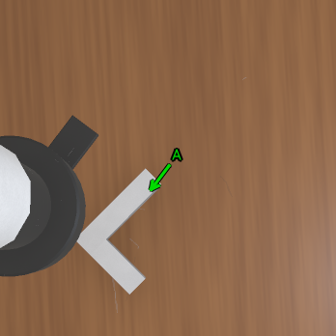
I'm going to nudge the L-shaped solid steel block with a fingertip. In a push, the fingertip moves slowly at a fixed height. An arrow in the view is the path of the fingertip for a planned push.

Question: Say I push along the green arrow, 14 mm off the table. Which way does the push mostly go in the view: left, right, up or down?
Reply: down

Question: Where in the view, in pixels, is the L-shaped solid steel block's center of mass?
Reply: (118, 231)

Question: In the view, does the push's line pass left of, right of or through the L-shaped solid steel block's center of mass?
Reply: Through it

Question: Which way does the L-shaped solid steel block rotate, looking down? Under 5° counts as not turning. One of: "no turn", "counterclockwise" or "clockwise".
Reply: no turn
